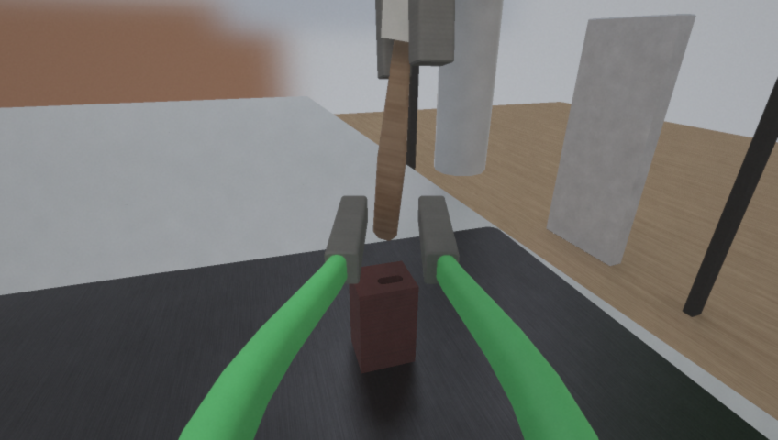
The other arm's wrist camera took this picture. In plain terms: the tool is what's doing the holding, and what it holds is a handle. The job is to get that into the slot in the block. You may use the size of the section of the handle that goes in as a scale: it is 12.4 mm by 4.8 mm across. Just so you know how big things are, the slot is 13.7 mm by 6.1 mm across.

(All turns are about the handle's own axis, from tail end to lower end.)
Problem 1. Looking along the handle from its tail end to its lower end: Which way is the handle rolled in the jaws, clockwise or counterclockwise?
clockwise
